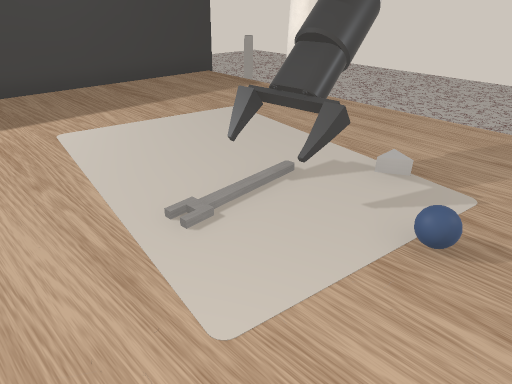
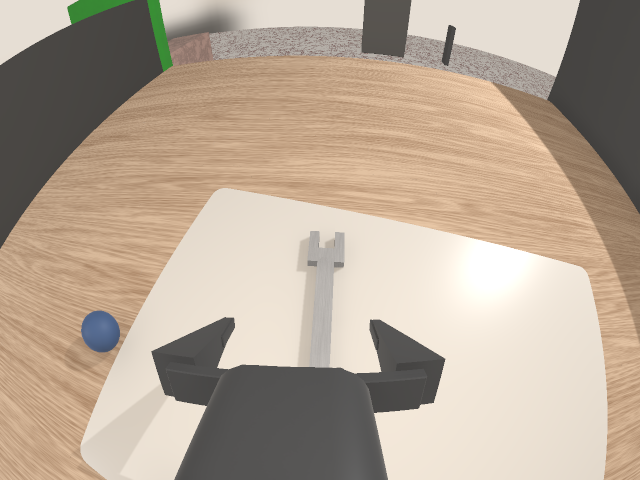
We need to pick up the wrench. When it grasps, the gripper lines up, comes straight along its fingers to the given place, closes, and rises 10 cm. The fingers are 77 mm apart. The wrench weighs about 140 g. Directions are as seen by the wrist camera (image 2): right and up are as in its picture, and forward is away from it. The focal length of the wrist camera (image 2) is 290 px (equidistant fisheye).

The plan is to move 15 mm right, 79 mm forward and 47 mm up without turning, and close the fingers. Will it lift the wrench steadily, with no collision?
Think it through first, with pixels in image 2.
Open fingertips: (278, 240) and (372, 241)
Their height above the table: 8 mm
Way in: clear.
The fingers overlap it by 4 mm from their tips.
Width at the pads: 28 mm
Once gripped, the pads press on it head-on.
Weight: about 140 g
Center of mass: (322, 312)
The pads can hold that.
Answer: Yes

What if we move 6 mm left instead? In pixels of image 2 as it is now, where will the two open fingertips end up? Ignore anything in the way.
(225, 321) and (359, 324)

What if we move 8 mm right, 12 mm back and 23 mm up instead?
(241, 286) and (390, 287)

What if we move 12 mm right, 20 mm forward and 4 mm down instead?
(262, 320) and (382, 320)

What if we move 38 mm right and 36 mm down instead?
(302, 381) and (427, 375)

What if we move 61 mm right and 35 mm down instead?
(339, 378) and (458, 369)

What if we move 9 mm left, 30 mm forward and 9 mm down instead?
(234, 322) and (348, 324)

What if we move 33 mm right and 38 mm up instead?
(291, 256) and (427, 256)
